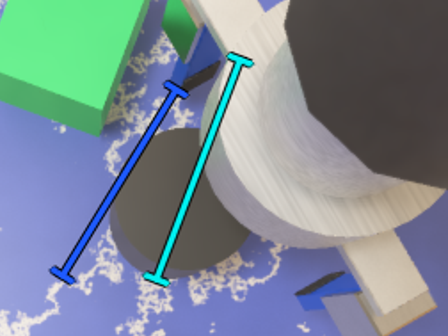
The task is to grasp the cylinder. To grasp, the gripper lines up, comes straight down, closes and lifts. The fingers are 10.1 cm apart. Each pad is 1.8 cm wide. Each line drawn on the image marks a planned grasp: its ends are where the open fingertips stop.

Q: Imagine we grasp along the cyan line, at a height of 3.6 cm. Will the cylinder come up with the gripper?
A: Yes.
